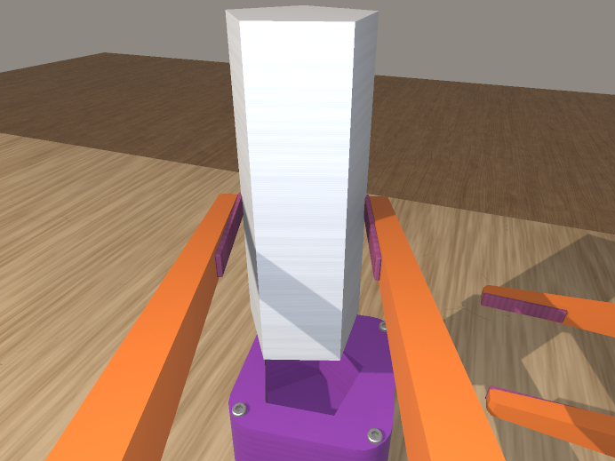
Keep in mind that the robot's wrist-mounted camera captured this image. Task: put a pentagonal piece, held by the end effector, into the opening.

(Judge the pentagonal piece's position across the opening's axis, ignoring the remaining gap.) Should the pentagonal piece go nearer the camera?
No

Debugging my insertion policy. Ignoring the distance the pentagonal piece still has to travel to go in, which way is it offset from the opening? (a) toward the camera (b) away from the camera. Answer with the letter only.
a

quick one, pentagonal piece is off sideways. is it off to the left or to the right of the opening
to the left

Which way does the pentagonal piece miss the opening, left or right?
left

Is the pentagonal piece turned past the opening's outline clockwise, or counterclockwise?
counterclockwise

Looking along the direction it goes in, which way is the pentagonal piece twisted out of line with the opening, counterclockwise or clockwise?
It's twisted 11° counterclockwise out of line.

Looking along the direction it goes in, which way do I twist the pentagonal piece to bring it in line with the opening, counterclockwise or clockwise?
Twist it 11° clockwise.
